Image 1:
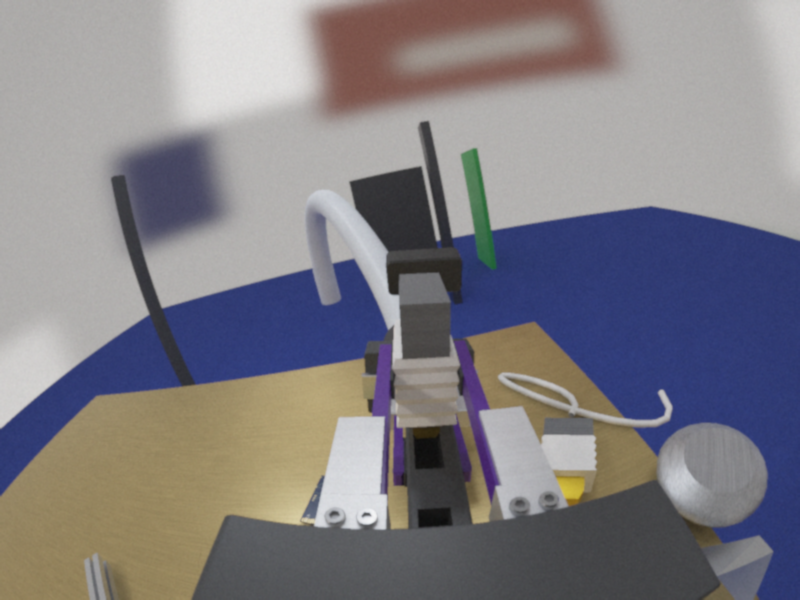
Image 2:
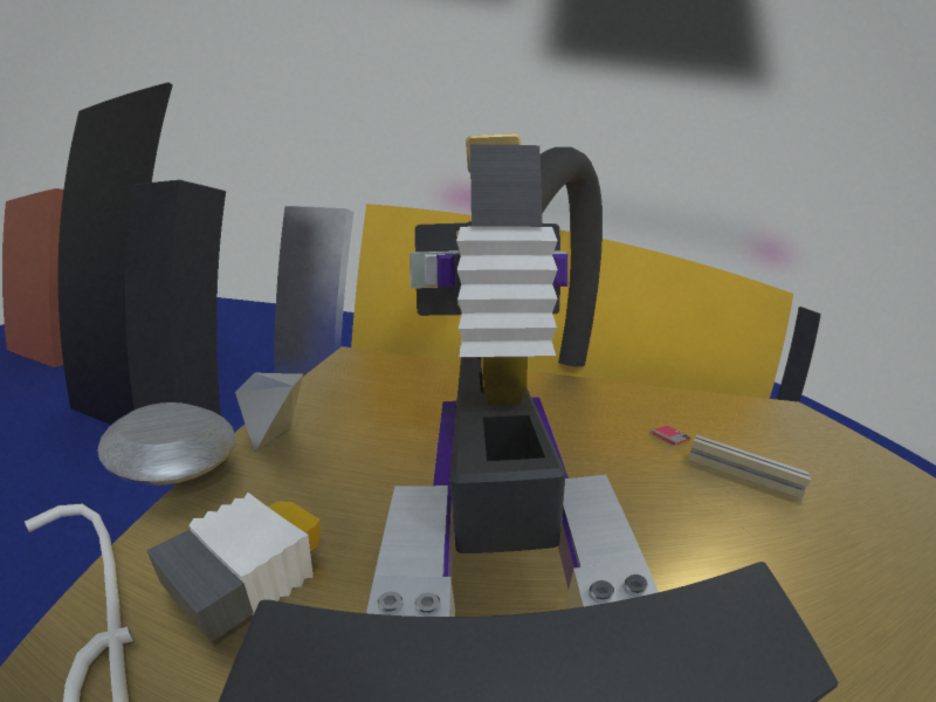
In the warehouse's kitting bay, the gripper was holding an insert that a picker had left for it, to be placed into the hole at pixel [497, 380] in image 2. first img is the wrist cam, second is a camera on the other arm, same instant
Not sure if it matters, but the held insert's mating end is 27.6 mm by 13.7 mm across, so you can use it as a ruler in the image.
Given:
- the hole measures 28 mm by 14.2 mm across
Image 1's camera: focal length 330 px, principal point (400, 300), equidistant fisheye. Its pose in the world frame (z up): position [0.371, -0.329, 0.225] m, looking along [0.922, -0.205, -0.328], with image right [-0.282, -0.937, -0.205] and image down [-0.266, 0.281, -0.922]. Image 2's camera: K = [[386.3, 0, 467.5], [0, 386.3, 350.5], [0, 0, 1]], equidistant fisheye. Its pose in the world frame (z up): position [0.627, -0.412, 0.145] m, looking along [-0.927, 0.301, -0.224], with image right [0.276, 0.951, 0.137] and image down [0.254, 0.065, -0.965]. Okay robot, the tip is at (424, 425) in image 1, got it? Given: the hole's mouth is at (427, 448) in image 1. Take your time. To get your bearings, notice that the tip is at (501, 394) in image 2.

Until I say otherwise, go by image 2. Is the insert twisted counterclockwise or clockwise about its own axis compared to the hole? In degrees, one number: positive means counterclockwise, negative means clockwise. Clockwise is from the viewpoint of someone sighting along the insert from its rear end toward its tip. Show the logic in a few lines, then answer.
Across its tip, its midline runs from (487, 395) to (516, 394)
Matched to the hole, that would run from (487, 395) to (516, 394)
So it's rolled about 0°
Final answer: 0

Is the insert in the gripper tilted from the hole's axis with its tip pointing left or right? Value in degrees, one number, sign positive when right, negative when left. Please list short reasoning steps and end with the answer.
Tip at (501, 394)
50 mm back along its center line: (501, 250)
If it were straight, that would be at (497, 250)
The difference has a component of 4.1 px right
At about 3.01 px/mm, that's 4.1 / 3.01 = 1.4 mm
Its rear end leans asin(1.4 / 50) = 2° that way, so its tip points left
Final answer: -2

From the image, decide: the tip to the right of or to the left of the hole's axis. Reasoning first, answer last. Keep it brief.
Tip at (501, 394), hole at (497, 380)
Gap along the axis ≈ 0.3 mm
Pushed straight in, it lands at (501, 395)
Its miss has a component of 4.2 px right
Scale that way ≈ 2.65 px/mm
Offset = 4.2 / 2.65 = 1.6 mm
Final answer: Right

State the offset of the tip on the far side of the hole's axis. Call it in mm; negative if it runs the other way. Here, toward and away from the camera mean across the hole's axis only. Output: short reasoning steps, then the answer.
Image 2: tip at (501, 394), hole at (497, 380)
Image 1: tip at (424, 425), hole at (427, 448)
Let g be the gap along the axis, d the offset away from image 2's camera, and s the offset to the right in image 2
s ≈ 1.6 mm
In image 2 it looks -5.0 mm out along the axis: 0.96 g + 0.29 d = -5.0
In image 1 it looks 13.1 mm out along the axis: 0.7 g - 0.72 d - 0.02 s = 13.1
Solving: g = 0.2 mm, d = -18.0 mm
Final answer: -18.0
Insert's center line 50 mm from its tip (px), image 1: (423, 346)
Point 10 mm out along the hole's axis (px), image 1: (428, 434)
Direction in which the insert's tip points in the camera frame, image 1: [0.05, 0.94, 0.34]
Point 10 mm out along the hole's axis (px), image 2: (496, 356)
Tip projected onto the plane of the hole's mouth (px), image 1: (424, 425)
